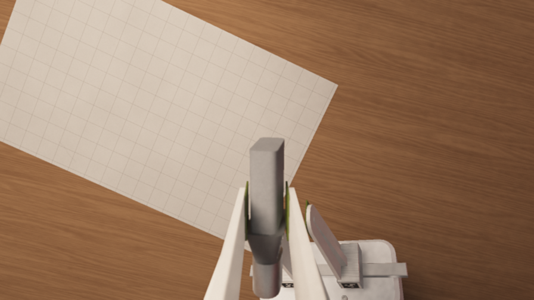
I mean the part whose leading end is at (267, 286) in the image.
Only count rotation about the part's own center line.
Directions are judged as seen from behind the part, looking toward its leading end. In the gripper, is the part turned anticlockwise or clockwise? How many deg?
clockwise, 11°
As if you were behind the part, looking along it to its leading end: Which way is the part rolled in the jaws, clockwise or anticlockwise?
clockwise
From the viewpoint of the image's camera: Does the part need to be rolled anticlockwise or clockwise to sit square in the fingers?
anticlockwise
